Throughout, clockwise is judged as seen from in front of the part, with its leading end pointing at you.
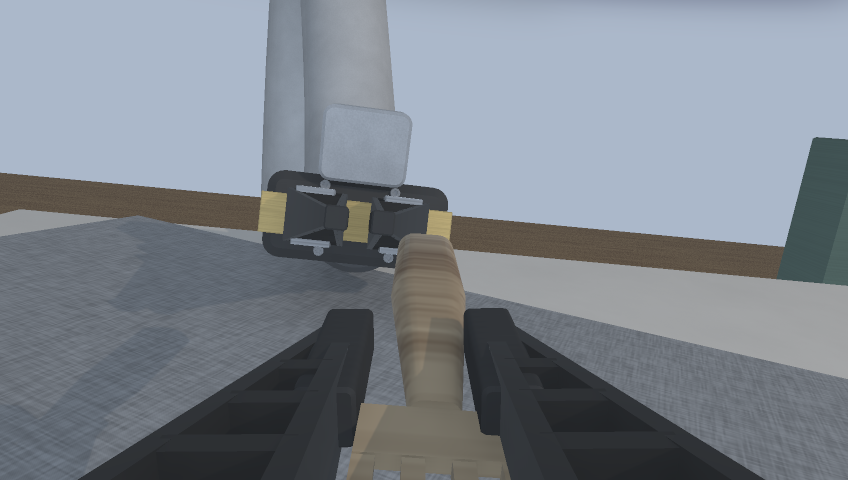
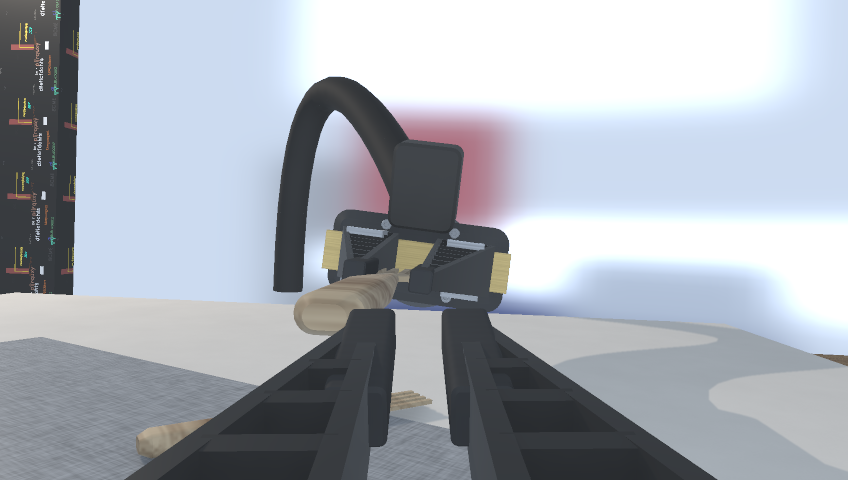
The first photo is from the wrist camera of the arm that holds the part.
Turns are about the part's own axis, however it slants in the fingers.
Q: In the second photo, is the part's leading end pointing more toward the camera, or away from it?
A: toward

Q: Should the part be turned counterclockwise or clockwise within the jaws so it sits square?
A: clockwise
